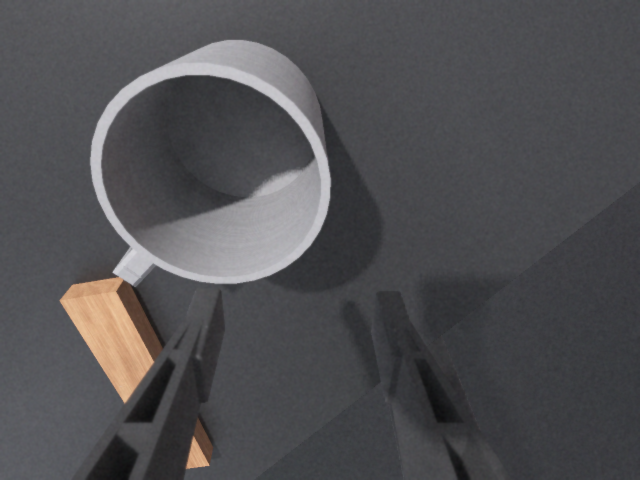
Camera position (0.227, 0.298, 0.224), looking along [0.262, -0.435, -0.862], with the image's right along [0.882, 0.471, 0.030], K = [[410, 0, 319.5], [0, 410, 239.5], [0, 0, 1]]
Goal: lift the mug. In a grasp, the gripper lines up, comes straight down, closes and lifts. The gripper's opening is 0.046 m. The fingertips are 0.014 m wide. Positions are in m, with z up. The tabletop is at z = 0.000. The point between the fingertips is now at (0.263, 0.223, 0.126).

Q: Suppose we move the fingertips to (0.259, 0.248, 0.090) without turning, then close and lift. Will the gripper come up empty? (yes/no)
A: yes
